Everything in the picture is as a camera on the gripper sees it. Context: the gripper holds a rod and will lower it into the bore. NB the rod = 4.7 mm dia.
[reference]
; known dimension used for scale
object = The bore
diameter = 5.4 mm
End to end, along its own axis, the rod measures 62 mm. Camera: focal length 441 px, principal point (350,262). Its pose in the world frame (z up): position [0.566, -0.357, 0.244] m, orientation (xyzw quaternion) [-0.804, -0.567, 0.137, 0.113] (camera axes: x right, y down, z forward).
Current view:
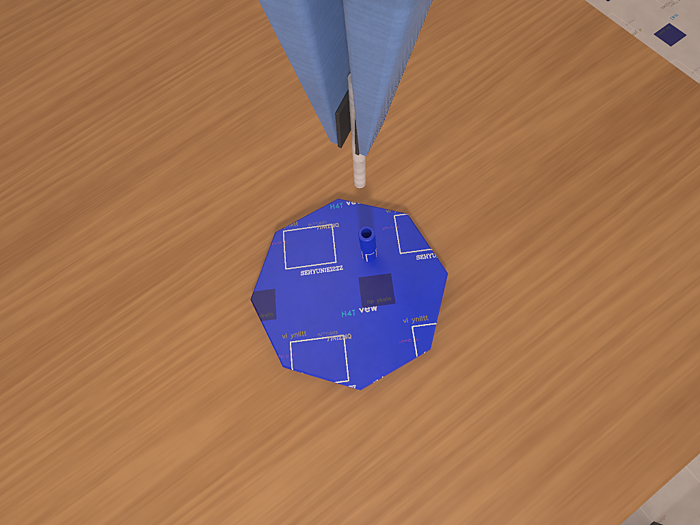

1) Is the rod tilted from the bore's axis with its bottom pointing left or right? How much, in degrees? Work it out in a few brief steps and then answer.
Bottom at (359,183)
20 mm back along its center line: (359,157)
If it were straight, that would be at (356,155)
The difference has a component of 2.6 px right
At about 2.7 px/mm, that's 2.6 / 2.7 = 1.0 mm
Its top leans asin(1.0 / 20) = 3° that way, so its bottom points left
=> left, 3°
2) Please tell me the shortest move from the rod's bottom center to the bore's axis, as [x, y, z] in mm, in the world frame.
[3.0, -0.9, 0.0]
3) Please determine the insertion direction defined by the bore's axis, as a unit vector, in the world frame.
[0.00, 0.00, -1.00]
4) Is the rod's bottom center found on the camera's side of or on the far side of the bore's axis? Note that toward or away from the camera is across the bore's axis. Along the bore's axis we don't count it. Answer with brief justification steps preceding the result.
Bottom at (359,183), bore at (366,233)
Gap along the axis ≈ 44.8 mm
Pushed straight in, it lands at (366,227)
Its miss has a component of 5.6 px away from the camera
Scale that way ≈ 1.8 px/mm
Offset = 5.6 / 1.8 = 3.1 mm
=> far side
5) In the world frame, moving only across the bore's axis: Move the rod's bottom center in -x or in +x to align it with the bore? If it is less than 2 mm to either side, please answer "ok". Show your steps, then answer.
Move right ≈ -0.3 mm, along [0.21, 0.98, 0.00]
Move away from the camera ≈ -3.1 mm, along [-0.98, 0.21, 0.00]
x: -0.3 × 0.21 + -3.1 × -0.98 = 3.0 mm
=> +x
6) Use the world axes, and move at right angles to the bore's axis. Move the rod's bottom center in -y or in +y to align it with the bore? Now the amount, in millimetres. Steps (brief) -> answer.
Move right ≈ -0.3 mm, along [0.21, 0.98, 0.00]
Move away from the camera ≈ -3.1 mm, along [-0.98, 0.21, 0.00]
y: -0.3 × 0.98 + -3.1 × 0.21 = -0.9 mm
=> -y, 0.9 mm
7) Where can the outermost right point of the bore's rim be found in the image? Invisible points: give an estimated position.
(371,232)
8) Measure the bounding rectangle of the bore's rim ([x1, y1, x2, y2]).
[361, 228, 371, 238]
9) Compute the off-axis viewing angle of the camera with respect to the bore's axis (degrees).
24°
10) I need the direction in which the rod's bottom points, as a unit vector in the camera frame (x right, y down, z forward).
[0.04, 0.31, 0.95]
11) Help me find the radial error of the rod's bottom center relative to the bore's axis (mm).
3.1 mm
